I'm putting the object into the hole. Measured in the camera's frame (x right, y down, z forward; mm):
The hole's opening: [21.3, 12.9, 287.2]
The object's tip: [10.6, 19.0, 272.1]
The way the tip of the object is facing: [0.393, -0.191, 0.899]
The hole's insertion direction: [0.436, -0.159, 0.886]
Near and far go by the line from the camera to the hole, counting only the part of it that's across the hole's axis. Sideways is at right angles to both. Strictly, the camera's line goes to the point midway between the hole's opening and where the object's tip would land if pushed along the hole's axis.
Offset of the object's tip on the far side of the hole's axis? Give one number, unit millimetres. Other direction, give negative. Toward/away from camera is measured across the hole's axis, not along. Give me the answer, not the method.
4.1
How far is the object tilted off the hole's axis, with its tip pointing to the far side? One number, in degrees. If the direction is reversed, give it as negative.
1
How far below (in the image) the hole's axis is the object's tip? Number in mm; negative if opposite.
1.5
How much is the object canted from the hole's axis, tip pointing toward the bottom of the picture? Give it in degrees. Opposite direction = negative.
-3
